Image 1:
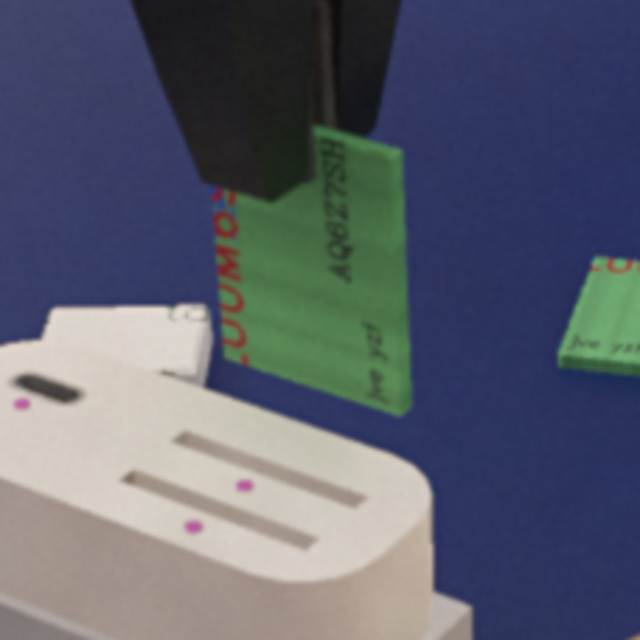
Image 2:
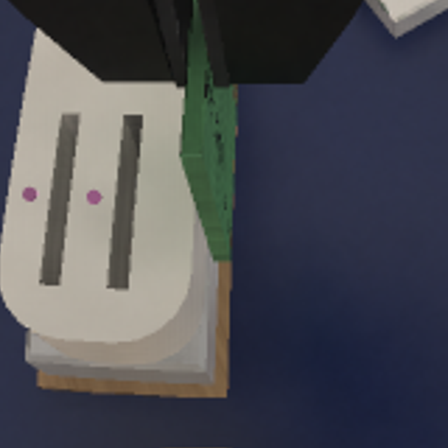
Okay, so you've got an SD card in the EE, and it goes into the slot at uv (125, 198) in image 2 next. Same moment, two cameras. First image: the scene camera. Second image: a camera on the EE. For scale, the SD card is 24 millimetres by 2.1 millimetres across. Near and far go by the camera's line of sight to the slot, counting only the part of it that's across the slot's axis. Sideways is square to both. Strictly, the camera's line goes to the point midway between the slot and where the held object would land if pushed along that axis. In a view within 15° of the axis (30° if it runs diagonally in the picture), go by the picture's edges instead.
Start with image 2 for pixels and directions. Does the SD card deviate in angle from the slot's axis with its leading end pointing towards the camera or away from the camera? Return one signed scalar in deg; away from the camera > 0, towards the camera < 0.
-1
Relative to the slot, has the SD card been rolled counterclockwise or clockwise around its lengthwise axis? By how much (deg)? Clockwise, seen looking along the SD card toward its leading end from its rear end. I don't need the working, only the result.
0 degrees
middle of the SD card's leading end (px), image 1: [316, 383]
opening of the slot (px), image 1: [268, 468]
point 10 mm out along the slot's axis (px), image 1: [263, 390]
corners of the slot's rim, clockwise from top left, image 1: [169, 441], [184, 430], [369, 496], [354, 509]
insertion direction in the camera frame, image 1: [-0.04, 0.84, 0.54]
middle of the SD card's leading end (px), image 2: [225, 172]
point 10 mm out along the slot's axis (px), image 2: [110, 169]
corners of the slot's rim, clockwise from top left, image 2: [123, 114], [143, 115], [128, 289], [106, 288]
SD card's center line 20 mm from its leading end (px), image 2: [210, 99]
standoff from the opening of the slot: 3 mm
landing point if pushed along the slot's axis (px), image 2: [227, 180]
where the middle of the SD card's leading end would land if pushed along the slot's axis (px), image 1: [317, 405]
